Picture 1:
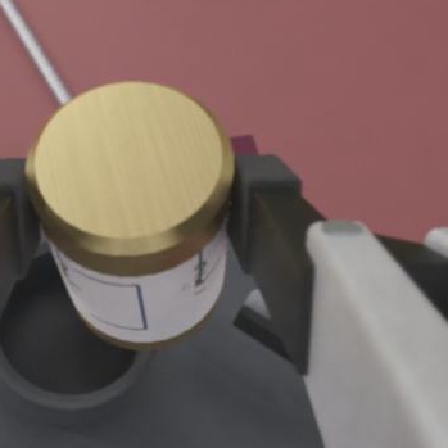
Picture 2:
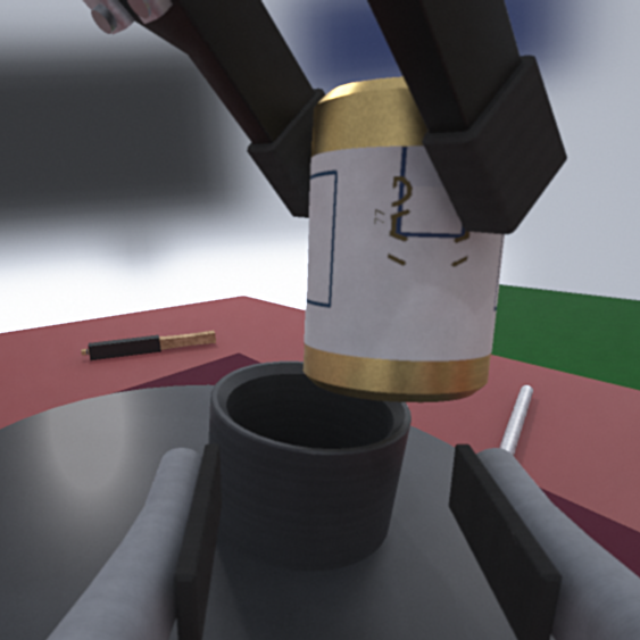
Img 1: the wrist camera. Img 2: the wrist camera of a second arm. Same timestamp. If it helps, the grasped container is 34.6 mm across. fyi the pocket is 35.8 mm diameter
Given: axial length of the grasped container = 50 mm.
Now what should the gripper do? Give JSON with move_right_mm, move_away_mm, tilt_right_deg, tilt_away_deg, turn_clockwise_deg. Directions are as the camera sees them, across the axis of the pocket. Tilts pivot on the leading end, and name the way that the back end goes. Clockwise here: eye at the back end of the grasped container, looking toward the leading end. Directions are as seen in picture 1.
{"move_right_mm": -13.4, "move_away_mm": -10.7, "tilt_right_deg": 13, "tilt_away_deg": -1, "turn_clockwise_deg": 0}
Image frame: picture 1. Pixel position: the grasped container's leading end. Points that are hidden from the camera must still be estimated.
(147, 280)
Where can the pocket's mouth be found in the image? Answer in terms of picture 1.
(74, 315)
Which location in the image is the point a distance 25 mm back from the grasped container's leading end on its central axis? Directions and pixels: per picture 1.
(139, 228)
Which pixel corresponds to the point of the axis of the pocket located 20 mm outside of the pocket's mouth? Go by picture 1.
(79, 288)
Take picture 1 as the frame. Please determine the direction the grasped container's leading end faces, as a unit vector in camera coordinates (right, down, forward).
[0.04, 0.49, 0.87]
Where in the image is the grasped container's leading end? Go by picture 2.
(392, 383)
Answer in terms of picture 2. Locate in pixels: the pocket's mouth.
(311, 400)
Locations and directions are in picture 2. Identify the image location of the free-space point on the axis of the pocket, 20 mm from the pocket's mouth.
(322, 310)
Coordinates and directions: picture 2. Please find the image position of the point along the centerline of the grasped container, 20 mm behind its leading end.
(400, 277)
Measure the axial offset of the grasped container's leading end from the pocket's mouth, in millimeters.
9.6
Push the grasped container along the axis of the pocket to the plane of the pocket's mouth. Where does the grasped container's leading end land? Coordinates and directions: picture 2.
(384, 427)
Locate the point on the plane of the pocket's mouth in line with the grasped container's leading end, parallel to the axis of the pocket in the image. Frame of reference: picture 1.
(141, 293)
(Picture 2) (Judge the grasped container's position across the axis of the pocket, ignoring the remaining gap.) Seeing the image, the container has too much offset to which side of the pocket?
The right
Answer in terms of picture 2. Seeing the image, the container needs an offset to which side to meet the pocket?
The left
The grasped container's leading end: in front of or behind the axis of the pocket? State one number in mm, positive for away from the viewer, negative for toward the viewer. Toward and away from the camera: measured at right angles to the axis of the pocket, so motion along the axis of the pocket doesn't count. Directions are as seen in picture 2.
-7.0
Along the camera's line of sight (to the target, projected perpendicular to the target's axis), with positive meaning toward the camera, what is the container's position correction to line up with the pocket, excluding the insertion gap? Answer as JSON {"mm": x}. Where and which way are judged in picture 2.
{"mm": -7.0}
